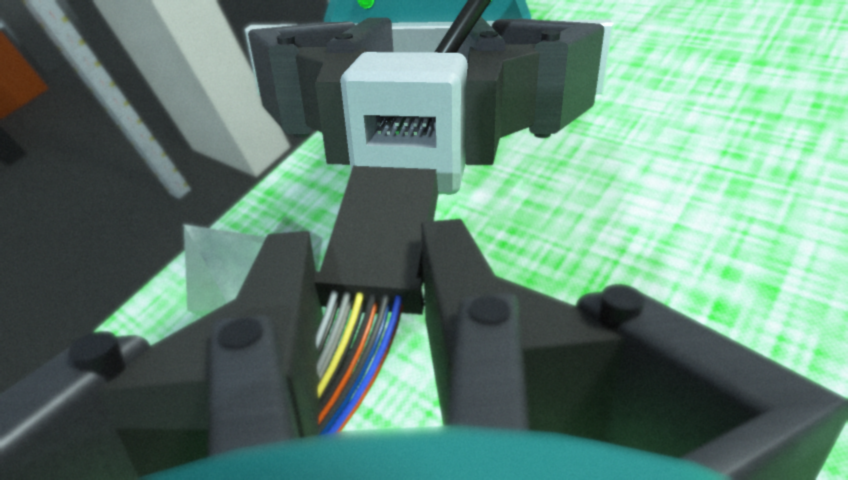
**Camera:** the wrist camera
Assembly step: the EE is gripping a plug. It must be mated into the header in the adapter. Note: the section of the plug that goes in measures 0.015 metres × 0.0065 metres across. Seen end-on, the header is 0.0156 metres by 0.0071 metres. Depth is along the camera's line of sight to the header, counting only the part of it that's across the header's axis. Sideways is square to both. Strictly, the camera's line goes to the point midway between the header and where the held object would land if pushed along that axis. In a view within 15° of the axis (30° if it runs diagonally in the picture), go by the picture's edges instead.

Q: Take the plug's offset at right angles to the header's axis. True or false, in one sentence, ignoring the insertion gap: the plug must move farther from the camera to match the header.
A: True, it must move farther from the camera.
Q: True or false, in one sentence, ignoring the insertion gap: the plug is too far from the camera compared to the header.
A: False, it is not too far from the camera.
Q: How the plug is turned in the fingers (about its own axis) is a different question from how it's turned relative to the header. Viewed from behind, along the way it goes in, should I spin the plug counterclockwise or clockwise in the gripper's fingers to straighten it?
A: clockwise
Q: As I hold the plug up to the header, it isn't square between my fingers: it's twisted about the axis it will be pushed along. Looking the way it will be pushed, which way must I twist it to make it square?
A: Clockwise
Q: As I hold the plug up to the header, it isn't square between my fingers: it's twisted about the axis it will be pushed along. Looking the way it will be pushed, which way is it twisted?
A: Counterclockwise
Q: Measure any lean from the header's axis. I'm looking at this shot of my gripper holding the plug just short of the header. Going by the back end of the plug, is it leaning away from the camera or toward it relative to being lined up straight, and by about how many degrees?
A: Away from the camera, 16.2°
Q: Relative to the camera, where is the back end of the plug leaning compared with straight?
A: Away from the camera
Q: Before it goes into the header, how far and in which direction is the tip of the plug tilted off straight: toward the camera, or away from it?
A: 16.2° toward the camera
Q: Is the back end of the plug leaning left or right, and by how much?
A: Right, 7.6°
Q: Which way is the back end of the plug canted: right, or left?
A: It's canted right.
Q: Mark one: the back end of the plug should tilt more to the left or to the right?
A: left
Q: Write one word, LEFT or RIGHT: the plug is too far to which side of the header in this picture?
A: RIGHT
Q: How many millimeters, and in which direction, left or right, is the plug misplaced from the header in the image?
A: 3.3 mm, right
